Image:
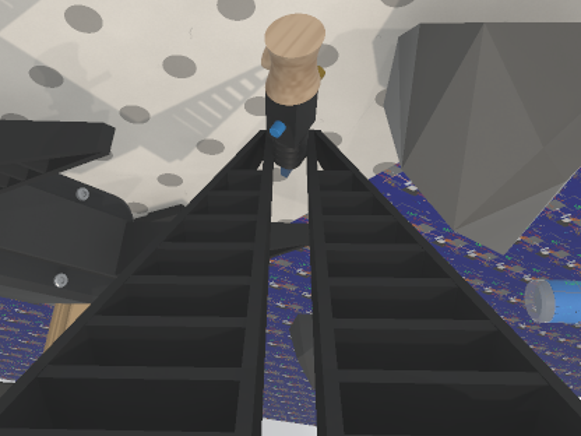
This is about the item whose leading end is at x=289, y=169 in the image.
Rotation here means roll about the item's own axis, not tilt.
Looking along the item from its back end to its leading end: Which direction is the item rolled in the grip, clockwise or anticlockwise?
Clockwise
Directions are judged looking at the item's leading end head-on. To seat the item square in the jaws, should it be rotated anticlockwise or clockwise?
Clockwise
